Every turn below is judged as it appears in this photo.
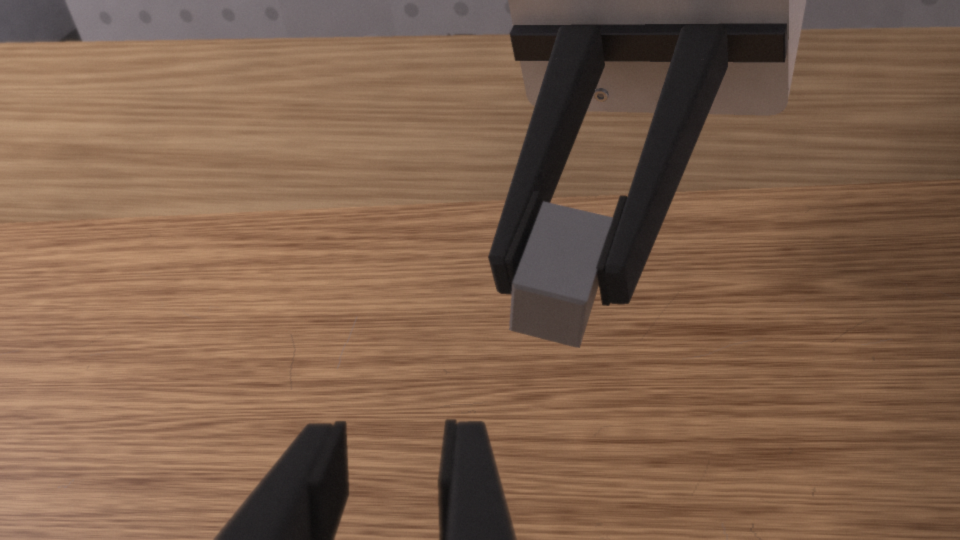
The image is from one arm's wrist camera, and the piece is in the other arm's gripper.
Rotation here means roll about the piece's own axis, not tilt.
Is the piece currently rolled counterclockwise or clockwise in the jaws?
clockwise
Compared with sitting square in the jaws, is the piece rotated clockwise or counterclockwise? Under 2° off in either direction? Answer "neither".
clockwise
